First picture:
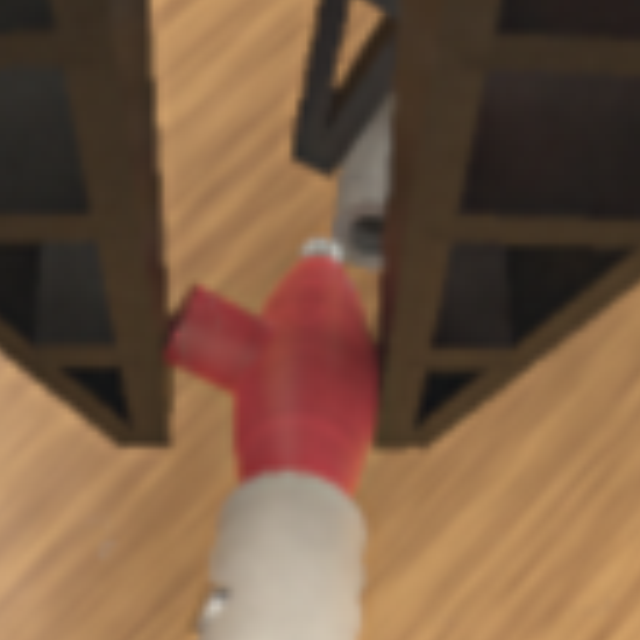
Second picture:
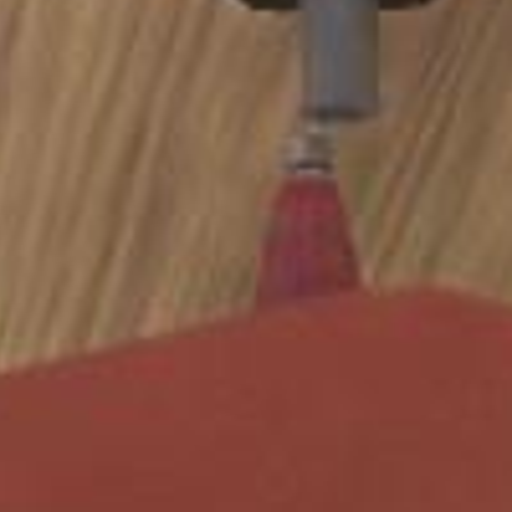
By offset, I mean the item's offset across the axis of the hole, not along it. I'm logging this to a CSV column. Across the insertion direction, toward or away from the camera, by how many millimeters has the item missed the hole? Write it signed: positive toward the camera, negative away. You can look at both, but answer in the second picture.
-4

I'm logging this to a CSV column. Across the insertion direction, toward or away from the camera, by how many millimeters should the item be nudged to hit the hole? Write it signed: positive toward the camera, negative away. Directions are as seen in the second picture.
4

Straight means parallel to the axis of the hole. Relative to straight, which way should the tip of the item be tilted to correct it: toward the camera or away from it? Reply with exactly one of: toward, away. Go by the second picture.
toward

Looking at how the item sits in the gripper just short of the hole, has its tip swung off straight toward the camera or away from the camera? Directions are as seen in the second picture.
Its tip has swung 4° away from the camera.

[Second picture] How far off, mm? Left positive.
3 mm

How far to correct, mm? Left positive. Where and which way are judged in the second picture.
-3 mm

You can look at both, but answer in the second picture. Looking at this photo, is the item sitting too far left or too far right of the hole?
It's sitting too far left.
